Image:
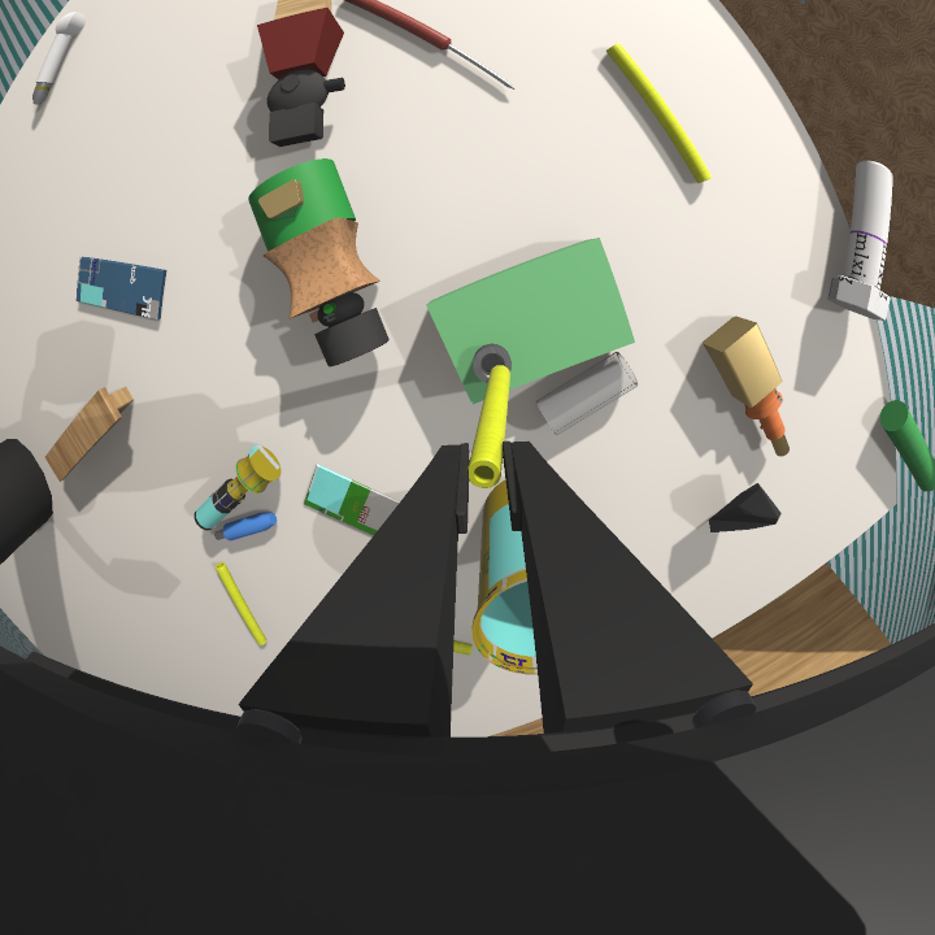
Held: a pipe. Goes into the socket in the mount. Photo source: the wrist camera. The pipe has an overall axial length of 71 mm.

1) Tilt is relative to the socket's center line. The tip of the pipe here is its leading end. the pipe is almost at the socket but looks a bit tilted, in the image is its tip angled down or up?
its tip is angled up.
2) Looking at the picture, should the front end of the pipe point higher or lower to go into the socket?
lower
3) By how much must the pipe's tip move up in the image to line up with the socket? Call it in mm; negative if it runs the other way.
2.9
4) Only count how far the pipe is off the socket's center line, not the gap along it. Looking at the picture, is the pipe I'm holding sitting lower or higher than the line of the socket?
lower
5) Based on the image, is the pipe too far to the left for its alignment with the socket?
No
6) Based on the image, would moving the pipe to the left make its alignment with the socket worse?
No
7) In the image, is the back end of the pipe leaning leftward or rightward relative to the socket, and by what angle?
Leftward, 6°
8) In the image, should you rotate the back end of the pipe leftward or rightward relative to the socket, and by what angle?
Rightward, 6°
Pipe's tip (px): (500, 375)
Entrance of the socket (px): (492, 365)
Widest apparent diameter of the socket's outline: 23 px
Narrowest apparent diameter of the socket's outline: 22 px
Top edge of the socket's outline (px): (492, 354)
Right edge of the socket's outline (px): (504, 365)
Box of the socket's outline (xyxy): [480, 354, 504, 376]
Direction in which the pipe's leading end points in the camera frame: [0.12, -0.50, 0.86]
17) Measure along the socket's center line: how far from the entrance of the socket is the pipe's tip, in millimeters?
Unclear from nearly end-on: probably 0 to 16 mm. A look from the side would help.
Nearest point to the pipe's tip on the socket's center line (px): (492, 367)
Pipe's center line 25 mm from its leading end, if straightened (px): (504, 395)
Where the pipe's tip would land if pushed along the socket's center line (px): (499, 372)
